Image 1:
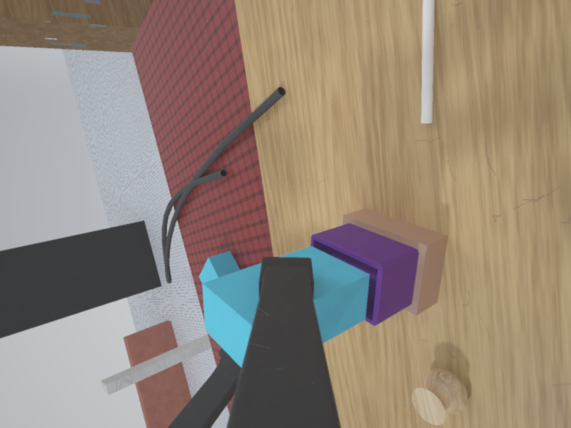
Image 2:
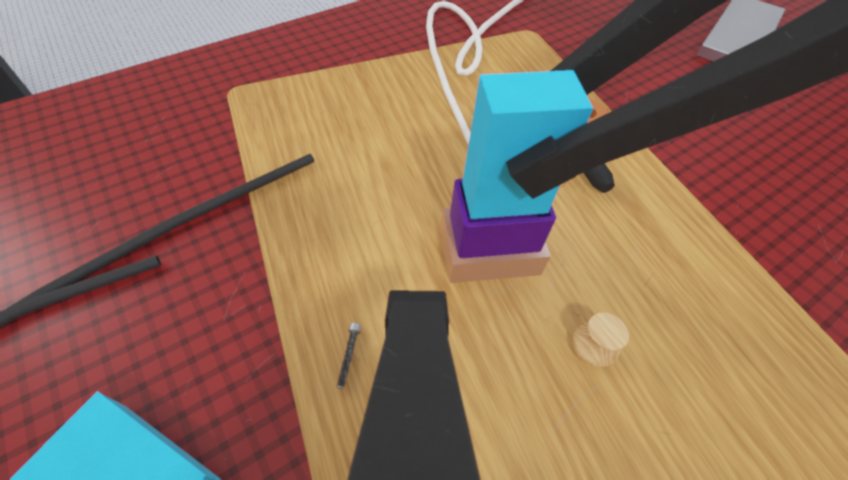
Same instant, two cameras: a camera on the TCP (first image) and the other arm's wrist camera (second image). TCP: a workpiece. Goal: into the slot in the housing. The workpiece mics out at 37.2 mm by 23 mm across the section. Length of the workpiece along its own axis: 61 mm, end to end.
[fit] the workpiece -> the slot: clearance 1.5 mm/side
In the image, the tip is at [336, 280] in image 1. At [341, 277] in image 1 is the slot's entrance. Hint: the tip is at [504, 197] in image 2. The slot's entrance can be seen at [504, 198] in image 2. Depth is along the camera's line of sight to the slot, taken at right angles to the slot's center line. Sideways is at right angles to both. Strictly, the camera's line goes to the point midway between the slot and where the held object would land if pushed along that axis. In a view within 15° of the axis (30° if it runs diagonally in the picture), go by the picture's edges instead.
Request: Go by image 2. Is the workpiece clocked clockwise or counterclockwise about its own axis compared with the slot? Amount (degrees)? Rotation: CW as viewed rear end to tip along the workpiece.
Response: 0 degrees

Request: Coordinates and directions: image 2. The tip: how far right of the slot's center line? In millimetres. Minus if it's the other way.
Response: -0.2

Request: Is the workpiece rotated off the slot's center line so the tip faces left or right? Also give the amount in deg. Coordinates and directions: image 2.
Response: 0 degrees

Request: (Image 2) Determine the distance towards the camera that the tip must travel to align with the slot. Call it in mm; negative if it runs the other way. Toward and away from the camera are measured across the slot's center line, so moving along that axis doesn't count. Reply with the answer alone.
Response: -1.3

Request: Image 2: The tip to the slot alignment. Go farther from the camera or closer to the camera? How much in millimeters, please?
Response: 1.3 mm farther

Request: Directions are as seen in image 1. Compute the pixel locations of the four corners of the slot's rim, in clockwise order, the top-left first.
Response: [313, 239], [377, 269], [372, 320], [311, 284]

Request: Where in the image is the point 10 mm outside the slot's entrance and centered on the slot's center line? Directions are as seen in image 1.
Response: [326, 284]

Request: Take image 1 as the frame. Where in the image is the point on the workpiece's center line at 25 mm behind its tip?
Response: [297, 298]

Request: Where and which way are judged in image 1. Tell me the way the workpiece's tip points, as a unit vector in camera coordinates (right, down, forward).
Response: [0.78, -0.19, 0.60]

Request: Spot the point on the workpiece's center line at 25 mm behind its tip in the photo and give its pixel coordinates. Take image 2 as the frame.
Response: [514, 160]

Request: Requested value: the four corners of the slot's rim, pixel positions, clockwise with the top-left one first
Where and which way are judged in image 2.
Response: [459, 181], [536, 176], [551, 216], [468, 222]

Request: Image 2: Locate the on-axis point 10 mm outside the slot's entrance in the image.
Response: [508, 184]

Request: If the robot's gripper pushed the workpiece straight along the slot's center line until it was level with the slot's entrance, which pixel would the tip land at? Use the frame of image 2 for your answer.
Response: [503, 200]

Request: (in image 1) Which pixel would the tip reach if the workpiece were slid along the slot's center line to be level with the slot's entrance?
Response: [340, 279]
